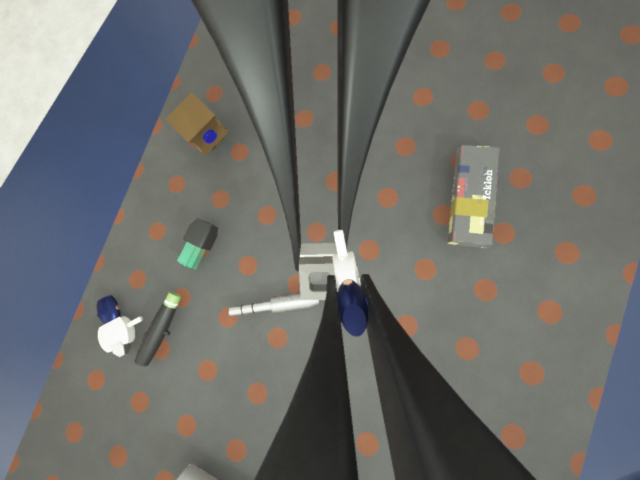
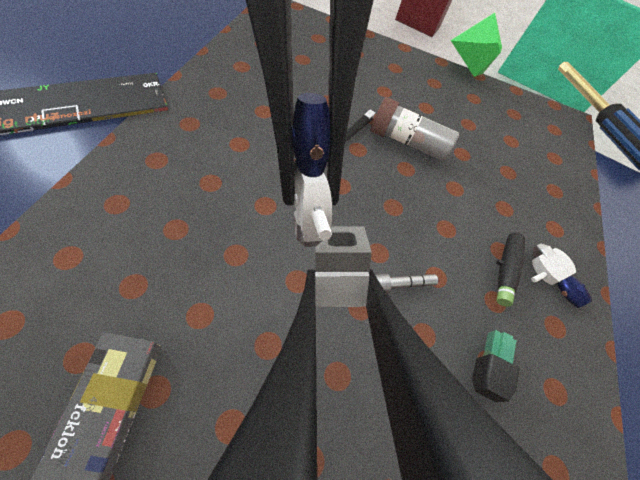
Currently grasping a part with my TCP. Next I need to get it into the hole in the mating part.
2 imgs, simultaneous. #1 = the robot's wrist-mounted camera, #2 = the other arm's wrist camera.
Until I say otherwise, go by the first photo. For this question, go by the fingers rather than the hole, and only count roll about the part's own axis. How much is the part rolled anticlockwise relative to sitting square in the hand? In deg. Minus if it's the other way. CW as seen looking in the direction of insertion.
10
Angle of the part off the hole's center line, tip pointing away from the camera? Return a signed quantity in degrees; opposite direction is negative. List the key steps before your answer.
If it were straight, the part would be seen about 28° from end-on
It's seen about 21° from end-on
Its tail end leans 28 - 21 = 7° nearer to the camera, so its tip points further from the camera
Final answer: 7
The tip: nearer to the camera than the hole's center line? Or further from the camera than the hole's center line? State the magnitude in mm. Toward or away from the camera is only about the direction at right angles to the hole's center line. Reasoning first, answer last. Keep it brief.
The first photo: tip at [345, 267], hole at [320, 282]
The second photo: tip at [309, 242], hole at [341, 238]
Let g be the gap along the axis, d the offset away from the first photo's camera, and s the offset to the right in the first photo
s ≈ 11.2 mm
In the first photo it looks -5.8 mm out along the axis: 0.5 g + 0.87 d - 0.07 s = -5.8
In the second photo it looks -1.7 mm out along the axis: 0.87 g + 0.49 d - 0.08 s = -1.7
Solving: g = 3.4 mm, d = -7.7 mm
Final answer: Nearer, 7.7 mm
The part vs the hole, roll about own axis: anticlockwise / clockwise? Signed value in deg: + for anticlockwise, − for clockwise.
10
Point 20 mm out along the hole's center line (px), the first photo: [320, 308]
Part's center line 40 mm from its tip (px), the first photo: [354, 316]
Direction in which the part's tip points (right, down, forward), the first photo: [0.02, -0.28, 0.96]
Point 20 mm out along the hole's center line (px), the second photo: [344, 182]
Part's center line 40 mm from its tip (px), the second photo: [311, 108]
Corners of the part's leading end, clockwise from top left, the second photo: [301, 239], [315, 237], [317, 246], [304, 247]
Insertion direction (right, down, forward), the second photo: [-0.01, 0.87, 0.50]
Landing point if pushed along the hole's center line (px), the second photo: [309, 252]
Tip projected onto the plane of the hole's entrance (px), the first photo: [345, 263]
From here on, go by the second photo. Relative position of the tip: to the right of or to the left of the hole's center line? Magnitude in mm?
Left, 10.3 mm
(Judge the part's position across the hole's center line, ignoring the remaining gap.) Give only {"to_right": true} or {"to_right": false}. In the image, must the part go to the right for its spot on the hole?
{"to_right": true}
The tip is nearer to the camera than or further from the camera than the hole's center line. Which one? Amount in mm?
Nearer, 9.0 mm
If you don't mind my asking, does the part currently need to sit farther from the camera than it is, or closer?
farther
